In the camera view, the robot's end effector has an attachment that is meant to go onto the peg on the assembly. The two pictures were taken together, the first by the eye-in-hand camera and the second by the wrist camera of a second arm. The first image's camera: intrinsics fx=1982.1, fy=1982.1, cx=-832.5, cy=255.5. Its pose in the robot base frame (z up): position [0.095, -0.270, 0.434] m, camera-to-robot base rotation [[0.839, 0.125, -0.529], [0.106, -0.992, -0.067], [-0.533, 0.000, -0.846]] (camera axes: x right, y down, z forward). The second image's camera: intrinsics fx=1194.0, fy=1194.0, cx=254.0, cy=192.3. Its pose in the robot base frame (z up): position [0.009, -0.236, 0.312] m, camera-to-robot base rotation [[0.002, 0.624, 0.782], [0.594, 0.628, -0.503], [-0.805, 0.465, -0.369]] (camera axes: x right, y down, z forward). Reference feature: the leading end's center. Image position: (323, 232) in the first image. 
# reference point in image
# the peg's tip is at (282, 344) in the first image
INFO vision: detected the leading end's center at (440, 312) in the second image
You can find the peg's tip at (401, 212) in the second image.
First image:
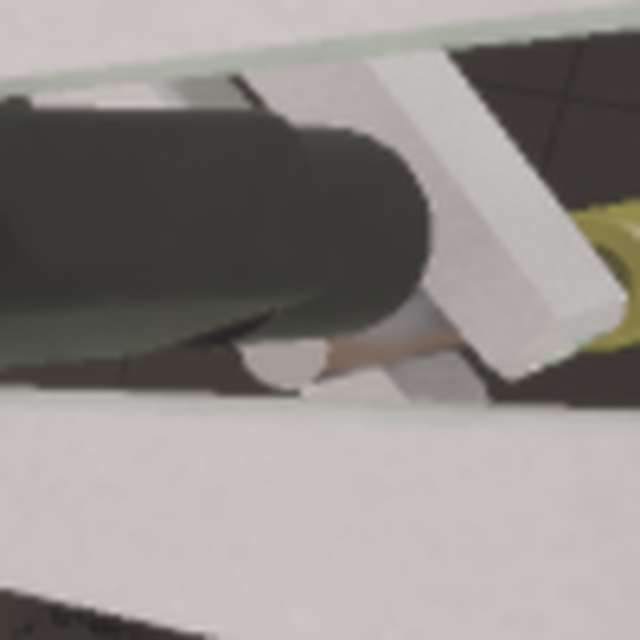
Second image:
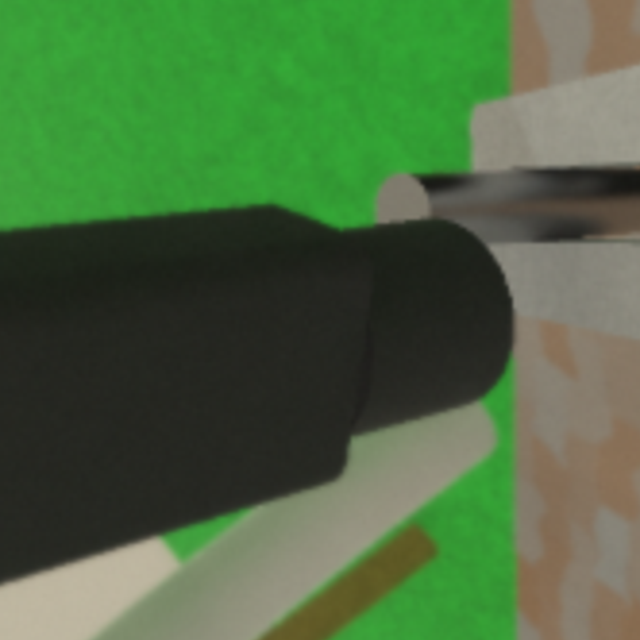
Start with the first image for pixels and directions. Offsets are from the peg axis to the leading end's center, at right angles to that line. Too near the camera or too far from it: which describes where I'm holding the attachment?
Too near the camera.
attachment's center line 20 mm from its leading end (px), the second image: (247, 350)
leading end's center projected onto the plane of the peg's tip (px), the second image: (446, 311)
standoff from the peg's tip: 0.7 mm
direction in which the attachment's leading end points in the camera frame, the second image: [0.76, -0.07, 0.64]
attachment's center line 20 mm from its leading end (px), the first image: (150, 238)
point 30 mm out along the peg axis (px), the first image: (17, 399)
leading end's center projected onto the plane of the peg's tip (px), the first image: (329, 231)
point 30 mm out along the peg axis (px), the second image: (81, 230)

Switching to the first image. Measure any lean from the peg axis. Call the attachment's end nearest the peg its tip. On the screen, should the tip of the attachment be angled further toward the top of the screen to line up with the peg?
Yes

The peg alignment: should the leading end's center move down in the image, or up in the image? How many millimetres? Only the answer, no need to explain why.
7.4 mm down

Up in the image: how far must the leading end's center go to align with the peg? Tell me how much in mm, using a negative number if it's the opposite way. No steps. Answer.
-7.4

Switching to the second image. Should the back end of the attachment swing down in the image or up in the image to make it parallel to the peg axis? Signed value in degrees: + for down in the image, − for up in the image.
-3

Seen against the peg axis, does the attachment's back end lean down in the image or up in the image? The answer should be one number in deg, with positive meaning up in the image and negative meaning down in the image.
-3

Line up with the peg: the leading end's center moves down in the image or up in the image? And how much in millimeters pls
8.3 mm up

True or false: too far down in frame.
True
